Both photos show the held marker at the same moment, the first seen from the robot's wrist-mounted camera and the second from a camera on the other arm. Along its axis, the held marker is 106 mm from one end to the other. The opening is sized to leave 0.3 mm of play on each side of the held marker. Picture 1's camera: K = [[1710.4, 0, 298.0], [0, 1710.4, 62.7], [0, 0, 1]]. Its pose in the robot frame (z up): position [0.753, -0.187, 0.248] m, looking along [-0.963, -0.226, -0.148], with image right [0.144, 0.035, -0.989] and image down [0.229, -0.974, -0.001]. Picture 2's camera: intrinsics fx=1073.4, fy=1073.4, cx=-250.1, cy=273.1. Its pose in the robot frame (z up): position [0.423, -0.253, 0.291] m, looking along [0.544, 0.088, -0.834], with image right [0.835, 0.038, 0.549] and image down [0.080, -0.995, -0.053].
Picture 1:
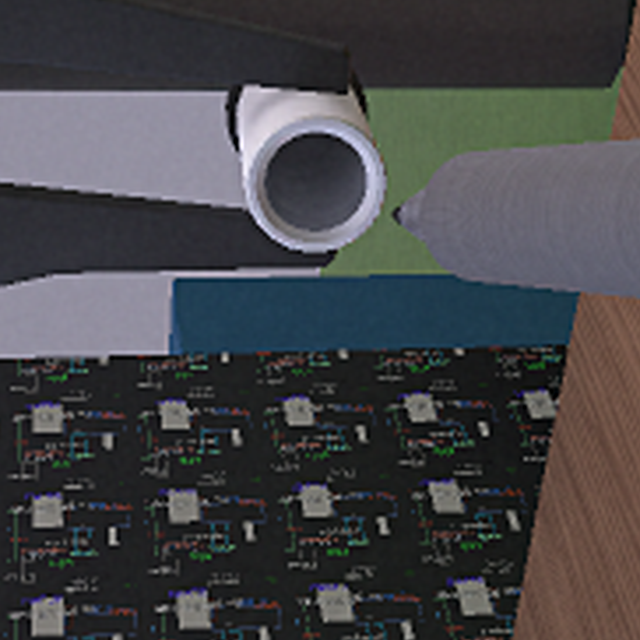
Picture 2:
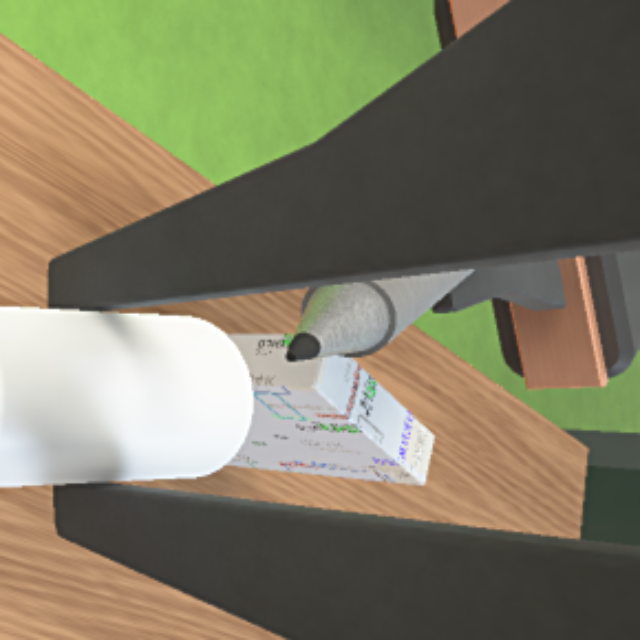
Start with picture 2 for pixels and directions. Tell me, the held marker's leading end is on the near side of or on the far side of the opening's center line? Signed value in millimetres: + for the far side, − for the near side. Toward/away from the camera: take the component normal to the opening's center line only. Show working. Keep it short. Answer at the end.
Picture 2: leading end at x=290, y=357, opening at x=183, y=396
Picture 1: leading end at x=397, y=214, opening at x=316, y=184
Let g be the gap along the axis, d the offset away from picture 2's camera, and s the offset downward in picture 2
s ≈ -5.2 mm
In picture 2 it looks 13.9 mm out along the axis: 0.63 g - 0.77 d - 0.02 s = 13.9
In picture 1 it looks 8.0 mm across the axis (right is positive): 0.95 d - 0.3 s = 8.0
Solving: g = 30.2 mm, d = 6.8 mm
=> +6.8
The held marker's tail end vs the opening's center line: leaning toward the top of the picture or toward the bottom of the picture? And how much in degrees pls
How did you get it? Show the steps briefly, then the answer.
Leading end at x=290, y=357
30 mm back along its center line: x=360, y=306
If it were straight, that would be at x=415, y=361
The difference has a component of 55.6 px toward the top of the picture
At about 6.47 px/mm, that's 55.6 / 6.47 = 8.6 mm
Its tail end leans asin(8.6 / 30) = 17° that way, so its leading end points toward the bottom of the picture
=> Up, 17 degrees
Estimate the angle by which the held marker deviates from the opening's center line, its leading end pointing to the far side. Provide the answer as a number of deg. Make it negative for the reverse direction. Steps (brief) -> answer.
Leading end at x=290, y=357
30 mm back along its center line: x=360, y=306
If it were straight, that would be at x=415, y=361
The difference has a component of 44.9 px to the far side
At about 6.46 px/mm, that's 44.9 / 6.46 = 7.0 mm
Its tail end leans asin(7.0 / 30) = 13° that way, so its leading end points to the near side
=> -13
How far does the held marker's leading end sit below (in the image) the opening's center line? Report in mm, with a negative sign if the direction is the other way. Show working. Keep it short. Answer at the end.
Leading end at x=290, y=357, opening at x=183, y=396
Gap along the axis ≈ 30.1 mm
Pushed straight in, it lands at x=138, y=352
Its miss has a component of 42.8 px toward the top of the picture
Scale that way ≈ 8.21 px/mm
Offset = 42.8 / 8.21 = 5.2 mm
=> -5.2
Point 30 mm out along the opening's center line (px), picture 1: x=336, y=256
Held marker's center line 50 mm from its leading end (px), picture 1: x=600, y=217
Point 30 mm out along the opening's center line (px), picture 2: x=337, y=396
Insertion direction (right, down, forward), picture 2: [-0.88, -0.06, -0.48]
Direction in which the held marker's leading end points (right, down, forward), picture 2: [-0.71, 0.22, -0.67]
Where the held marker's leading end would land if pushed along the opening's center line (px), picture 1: x=369, y=148
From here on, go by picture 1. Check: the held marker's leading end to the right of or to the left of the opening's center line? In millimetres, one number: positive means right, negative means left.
+8.2
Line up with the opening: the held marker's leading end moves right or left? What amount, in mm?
Left, 8.2 mm
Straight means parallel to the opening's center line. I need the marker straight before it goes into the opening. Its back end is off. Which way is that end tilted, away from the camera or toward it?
Toward the camera.
